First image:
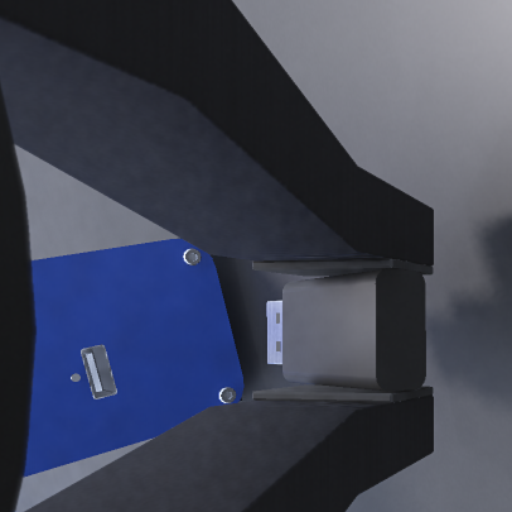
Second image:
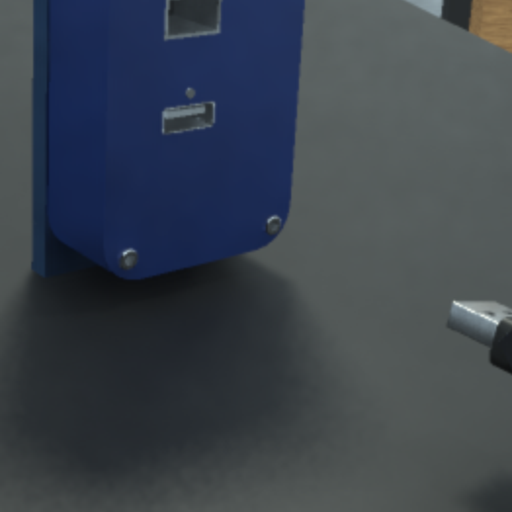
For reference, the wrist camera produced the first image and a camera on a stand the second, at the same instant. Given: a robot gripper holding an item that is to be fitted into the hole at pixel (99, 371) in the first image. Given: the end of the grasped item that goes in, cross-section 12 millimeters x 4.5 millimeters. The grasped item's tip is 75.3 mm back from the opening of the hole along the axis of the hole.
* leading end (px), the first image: (278, 332)
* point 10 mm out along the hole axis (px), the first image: (109, 373)
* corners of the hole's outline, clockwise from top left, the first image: (81, 350), (103, 345), (116, 393), (94, 398)
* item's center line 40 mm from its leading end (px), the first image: (378, 330)
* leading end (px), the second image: (471, 314)
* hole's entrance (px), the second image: (188, 117)
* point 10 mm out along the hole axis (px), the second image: (218, 130)
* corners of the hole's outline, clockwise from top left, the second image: (164, 110), (213, 102), (212, 124), (163, 133)
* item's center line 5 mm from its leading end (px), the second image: (492, 324)
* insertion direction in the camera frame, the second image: [-0.64, -0.30, 0.71]
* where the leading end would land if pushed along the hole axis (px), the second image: (208, 185)
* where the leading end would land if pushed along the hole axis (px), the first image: (160, 333)
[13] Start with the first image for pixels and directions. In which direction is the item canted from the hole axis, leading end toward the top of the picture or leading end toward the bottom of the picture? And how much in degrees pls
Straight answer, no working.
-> 0°
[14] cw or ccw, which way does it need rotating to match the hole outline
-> ccw
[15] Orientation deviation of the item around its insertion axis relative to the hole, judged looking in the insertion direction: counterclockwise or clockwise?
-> clockwise
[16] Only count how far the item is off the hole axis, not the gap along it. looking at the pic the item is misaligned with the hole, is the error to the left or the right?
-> to the right
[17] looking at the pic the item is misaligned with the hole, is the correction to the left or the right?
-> to the left
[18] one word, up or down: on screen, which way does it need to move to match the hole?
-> down
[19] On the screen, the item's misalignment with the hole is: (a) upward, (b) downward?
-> (a) upward
